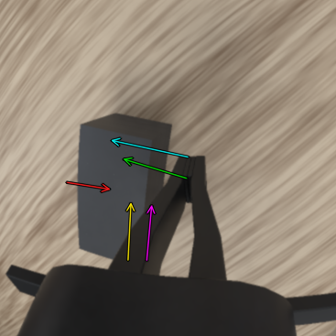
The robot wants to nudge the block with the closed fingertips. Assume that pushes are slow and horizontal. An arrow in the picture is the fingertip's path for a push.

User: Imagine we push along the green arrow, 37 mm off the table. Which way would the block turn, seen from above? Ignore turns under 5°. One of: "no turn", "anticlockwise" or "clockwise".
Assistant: anticlockwise
